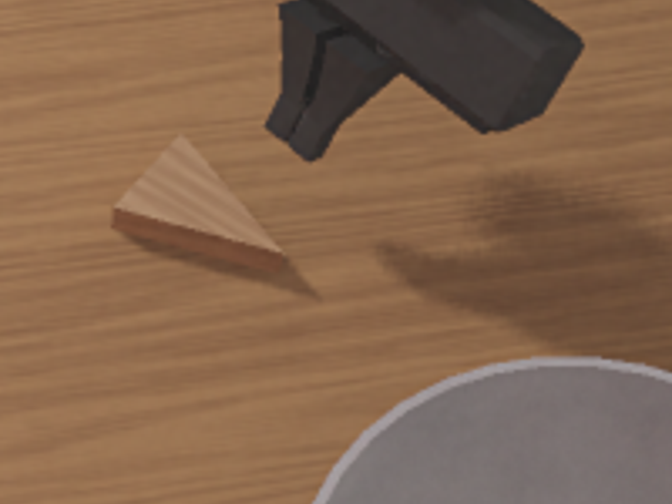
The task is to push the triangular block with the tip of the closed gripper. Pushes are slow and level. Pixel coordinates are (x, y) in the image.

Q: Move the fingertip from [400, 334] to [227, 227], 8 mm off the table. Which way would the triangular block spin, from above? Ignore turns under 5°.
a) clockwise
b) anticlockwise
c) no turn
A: c

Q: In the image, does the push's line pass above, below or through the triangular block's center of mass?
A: Through it

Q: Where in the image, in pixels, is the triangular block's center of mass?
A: [190, 207]

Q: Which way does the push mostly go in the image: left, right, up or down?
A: left
